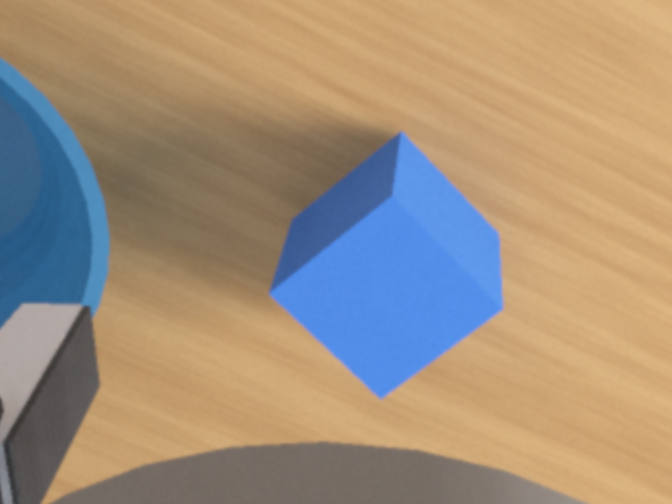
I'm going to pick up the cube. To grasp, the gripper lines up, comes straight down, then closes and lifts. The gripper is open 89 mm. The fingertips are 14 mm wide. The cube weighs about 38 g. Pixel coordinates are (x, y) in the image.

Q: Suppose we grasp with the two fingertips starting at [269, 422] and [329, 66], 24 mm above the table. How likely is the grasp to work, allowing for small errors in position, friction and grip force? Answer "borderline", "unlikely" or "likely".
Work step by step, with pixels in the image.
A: Way in: clear.
The fingers overlap it by 11 mm from their tips.
They meet a corner or a slope.
That's too steep for friction to hold.
Answer: unlikely
